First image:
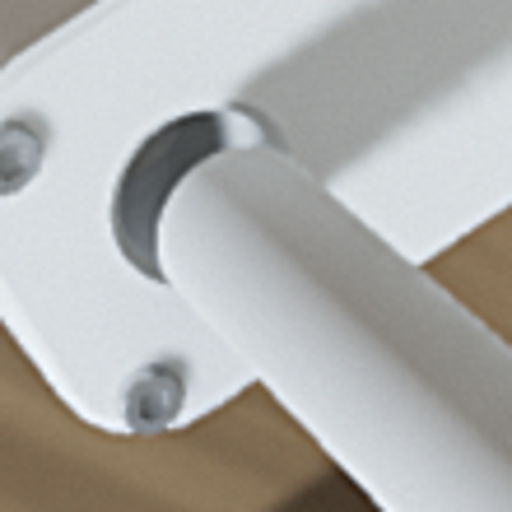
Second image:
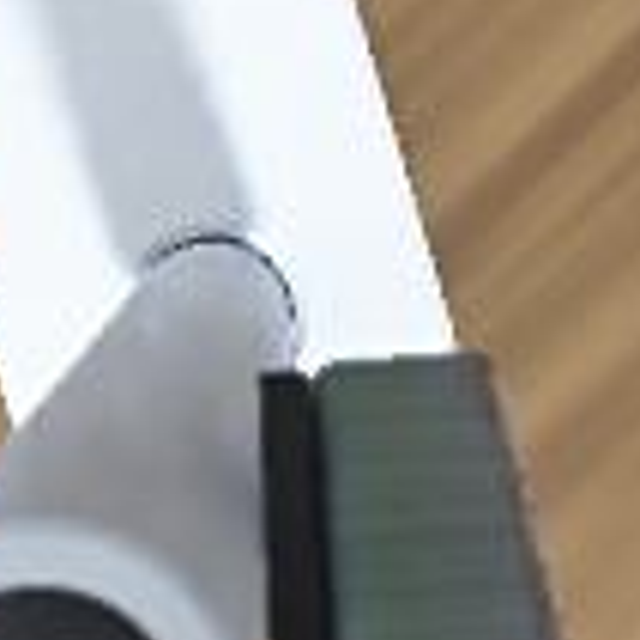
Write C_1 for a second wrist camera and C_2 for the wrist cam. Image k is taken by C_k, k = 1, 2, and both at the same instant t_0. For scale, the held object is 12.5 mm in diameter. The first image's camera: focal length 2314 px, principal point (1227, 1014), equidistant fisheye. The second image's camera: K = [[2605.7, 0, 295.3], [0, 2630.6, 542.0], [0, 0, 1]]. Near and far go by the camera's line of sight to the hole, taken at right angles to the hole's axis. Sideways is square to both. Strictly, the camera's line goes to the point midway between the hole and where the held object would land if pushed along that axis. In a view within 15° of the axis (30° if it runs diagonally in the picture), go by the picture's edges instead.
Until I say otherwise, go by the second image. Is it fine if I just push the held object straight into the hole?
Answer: Yes. It's lined up and straight, so guide it straight in.
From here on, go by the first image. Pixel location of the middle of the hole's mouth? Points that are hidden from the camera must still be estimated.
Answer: (202, 194)
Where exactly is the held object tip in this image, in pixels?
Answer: (236, 225)
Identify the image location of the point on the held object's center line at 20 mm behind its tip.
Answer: (351, 336)
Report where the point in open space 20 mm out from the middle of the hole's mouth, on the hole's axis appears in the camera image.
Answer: (309, 297)
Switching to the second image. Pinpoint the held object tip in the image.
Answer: (210, 325)
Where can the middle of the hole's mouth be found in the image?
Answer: (214, 317)
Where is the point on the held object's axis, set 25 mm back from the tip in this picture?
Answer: (195, 360)
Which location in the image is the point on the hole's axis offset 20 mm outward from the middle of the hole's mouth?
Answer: (203, 344)
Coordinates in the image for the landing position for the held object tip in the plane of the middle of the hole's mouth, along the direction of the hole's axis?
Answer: (214, 317)
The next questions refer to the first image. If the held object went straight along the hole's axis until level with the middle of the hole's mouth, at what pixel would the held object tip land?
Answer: (203, 193)
